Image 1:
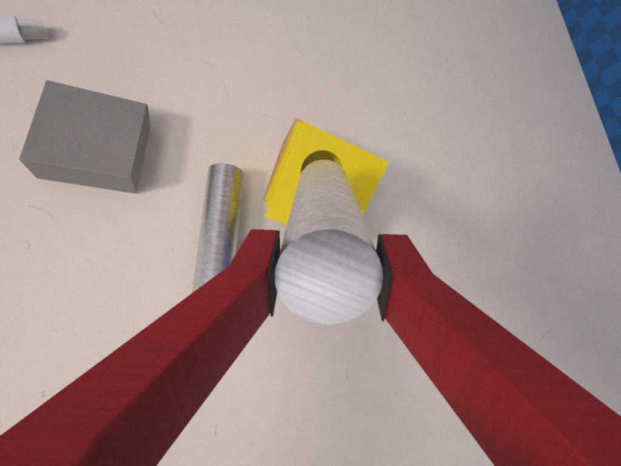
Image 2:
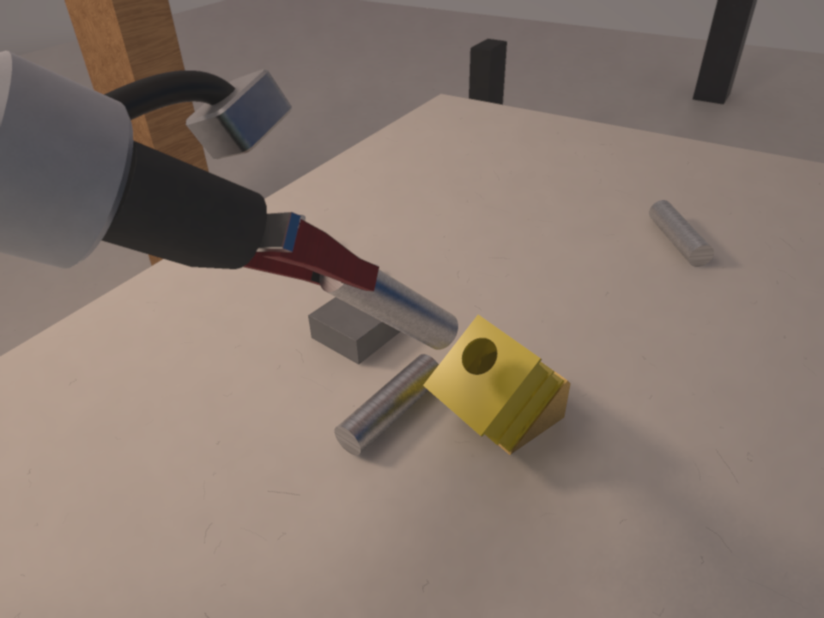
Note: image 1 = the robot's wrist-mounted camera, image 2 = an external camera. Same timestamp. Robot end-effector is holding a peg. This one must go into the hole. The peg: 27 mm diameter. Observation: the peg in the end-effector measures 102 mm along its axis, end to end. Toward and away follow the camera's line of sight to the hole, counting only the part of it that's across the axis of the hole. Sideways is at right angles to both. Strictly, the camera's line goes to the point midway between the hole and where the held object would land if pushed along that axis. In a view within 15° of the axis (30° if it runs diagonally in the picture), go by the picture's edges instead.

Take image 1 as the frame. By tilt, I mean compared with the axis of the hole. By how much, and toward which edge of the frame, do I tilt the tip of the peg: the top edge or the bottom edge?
2° toward the bottom edge
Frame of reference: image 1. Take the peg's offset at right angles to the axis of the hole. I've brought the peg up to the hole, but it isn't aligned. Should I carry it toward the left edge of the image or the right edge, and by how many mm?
The right edge, 7 mm
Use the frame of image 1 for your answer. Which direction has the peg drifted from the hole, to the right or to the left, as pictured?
It has drifted to the left.
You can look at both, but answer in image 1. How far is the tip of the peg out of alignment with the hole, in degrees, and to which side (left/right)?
9 degrees, right
